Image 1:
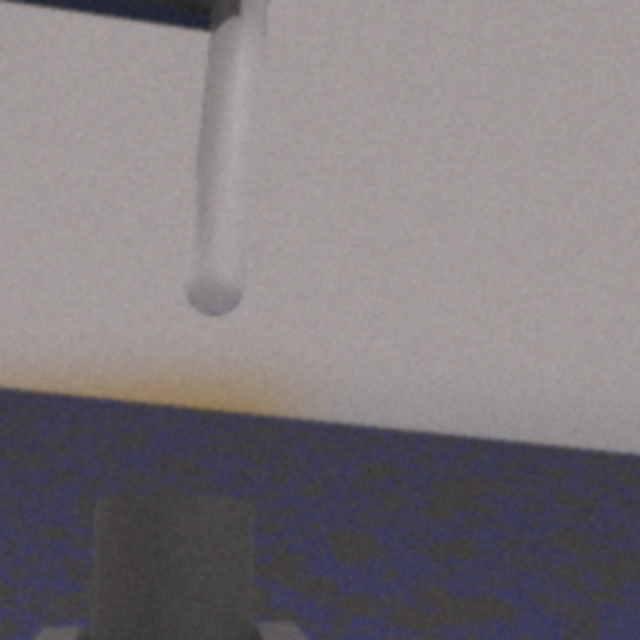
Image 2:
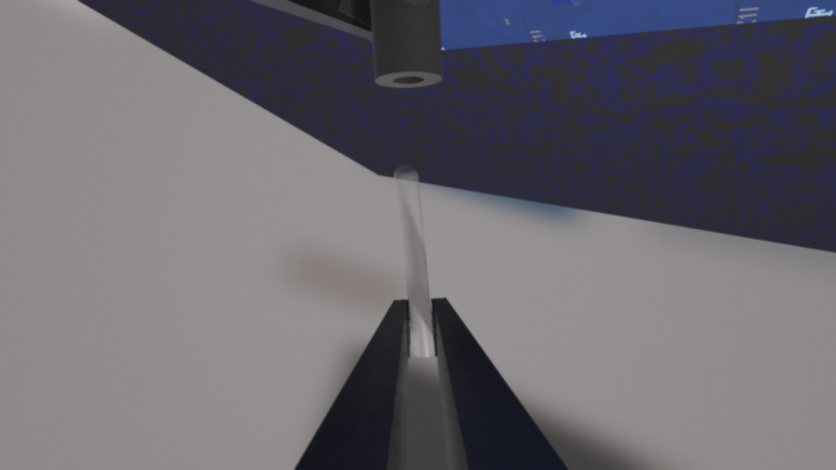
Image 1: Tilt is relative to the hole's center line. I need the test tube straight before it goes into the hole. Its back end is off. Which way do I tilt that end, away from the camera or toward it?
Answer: Toward the camera.
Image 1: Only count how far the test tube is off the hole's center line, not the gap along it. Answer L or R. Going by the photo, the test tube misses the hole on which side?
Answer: R
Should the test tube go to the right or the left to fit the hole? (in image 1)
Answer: It should go to the left.
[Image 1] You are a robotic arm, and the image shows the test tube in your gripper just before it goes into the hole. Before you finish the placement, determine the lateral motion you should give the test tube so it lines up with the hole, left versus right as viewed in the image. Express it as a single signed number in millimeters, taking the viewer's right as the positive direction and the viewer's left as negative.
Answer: -4.4 mm
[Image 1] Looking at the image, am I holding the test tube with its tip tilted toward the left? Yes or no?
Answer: Yes
